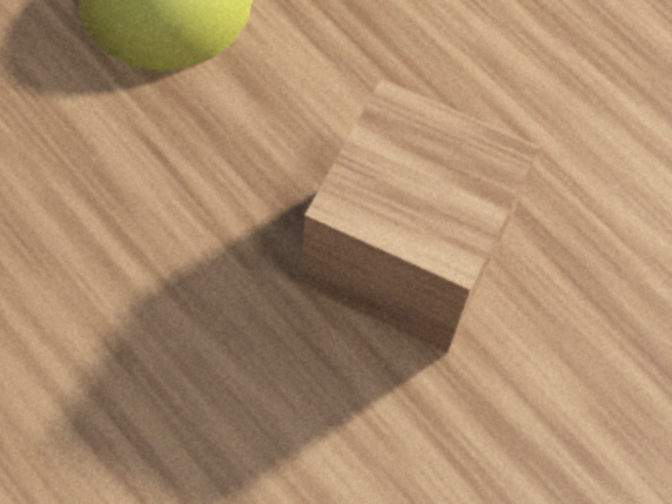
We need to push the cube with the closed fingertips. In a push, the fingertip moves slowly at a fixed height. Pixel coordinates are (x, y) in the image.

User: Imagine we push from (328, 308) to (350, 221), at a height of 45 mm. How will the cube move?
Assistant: It slides, and turns clockwise by about 10° (seen from above).
